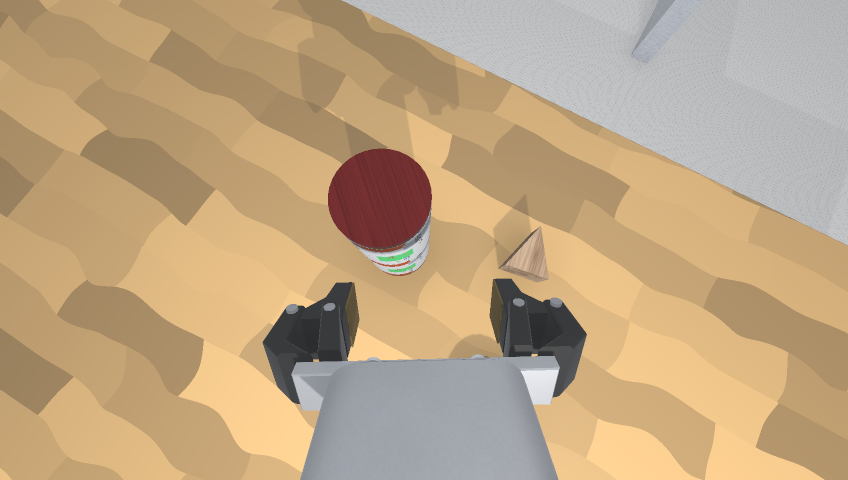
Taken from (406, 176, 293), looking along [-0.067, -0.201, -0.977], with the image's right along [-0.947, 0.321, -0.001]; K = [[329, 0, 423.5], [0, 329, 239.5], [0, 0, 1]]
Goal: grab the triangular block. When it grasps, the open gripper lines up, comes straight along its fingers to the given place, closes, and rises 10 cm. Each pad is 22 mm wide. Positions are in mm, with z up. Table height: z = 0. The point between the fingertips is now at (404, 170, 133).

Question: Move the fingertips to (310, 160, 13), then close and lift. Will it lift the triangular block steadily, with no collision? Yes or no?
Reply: Yes

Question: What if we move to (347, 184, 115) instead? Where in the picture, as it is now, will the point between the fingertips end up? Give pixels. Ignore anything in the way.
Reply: (533, 289)

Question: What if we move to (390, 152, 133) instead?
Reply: (439, 255)

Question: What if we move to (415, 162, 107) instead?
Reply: (400, 292)

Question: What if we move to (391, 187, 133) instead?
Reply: (461, 324)

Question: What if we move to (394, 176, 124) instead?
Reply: (447, 304)

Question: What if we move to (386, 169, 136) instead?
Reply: (459, 283)

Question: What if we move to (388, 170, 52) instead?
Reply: (444, 296)

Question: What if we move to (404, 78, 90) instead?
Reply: (379, 167)
